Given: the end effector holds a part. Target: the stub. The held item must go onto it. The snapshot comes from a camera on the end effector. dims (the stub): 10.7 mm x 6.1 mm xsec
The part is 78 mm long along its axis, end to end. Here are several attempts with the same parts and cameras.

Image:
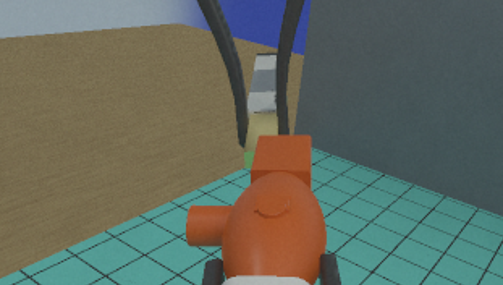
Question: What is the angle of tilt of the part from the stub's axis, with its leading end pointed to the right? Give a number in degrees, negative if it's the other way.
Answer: 3

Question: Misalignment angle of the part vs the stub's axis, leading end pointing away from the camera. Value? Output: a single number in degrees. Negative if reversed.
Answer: -3

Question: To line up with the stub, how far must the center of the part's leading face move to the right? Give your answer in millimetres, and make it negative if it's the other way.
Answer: -7.5

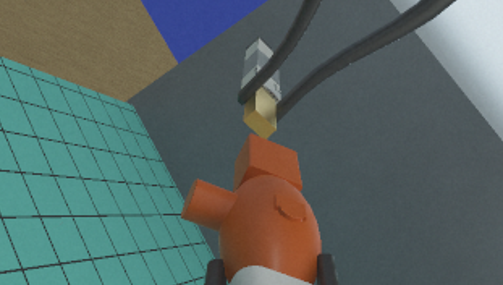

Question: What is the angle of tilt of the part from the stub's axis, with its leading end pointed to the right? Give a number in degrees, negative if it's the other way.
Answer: -1

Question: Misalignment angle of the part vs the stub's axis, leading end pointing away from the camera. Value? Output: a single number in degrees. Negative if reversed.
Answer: -2

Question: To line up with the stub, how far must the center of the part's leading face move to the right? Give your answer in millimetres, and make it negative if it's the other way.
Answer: -2.0

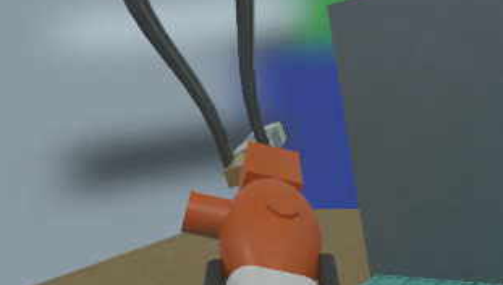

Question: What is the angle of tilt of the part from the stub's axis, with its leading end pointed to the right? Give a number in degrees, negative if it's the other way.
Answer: -6

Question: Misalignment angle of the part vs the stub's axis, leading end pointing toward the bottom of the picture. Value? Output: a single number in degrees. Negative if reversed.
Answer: -15

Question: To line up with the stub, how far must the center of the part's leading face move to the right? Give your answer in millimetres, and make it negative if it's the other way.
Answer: -11.1

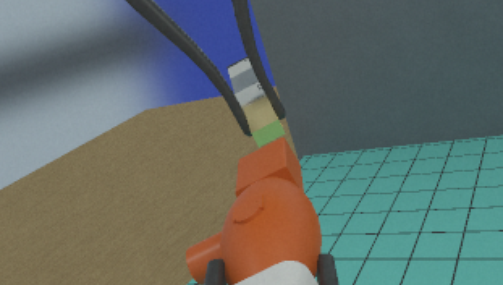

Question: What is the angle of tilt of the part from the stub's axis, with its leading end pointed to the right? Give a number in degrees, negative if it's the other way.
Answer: 8

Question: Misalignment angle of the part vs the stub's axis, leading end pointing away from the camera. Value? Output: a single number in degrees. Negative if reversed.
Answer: -1

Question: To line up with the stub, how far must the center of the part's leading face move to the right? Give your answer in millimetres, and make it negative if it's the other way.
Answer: 3.0

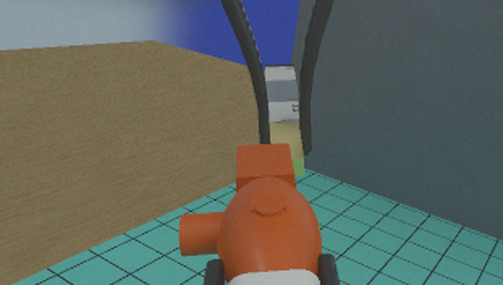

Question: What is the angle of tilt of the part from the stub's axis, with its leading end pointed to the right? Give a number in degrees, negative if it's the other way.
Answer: -2

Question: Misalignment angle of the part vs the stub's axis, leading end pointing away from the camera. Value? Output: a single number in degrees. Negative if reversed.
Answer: -1

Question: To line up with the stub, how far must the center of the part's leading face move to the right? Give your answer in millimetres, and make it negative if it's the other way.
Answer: 7.4

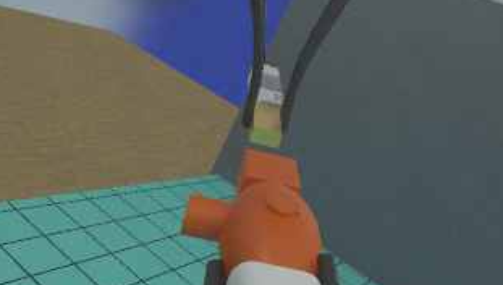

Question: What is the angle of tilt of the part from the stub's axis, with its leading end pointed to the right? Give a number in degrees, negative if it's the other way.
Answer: 0

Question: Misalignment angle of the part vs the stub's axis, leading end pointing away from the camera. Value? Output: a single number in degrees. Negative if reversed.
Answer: 0

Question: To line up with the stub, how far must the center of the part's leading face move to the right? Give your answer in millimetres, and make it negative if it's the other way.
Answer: 0.4

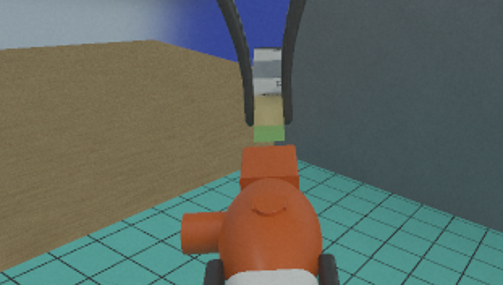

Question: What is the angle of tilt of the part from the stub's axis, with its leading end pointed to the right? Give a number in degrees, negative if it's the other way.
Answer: 0

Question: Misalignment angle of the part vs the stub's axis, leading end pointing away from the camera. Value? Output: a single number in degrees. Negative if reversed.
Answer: 0

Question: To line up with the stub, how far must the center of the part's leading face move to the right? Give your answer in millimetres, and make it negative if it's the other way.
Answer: 0.0

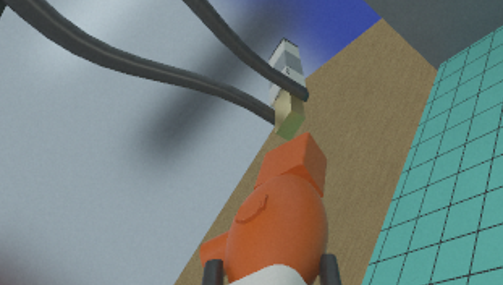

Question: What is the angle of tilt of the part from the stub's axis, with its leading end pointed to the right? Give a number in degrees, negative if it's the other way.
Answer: 9

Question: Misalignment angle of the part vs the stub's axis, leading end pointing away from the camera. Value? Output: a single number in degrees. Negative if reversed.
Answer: -2

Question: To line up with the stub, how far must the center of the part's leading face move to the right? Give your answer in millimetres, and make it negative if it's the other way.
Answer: -0.8
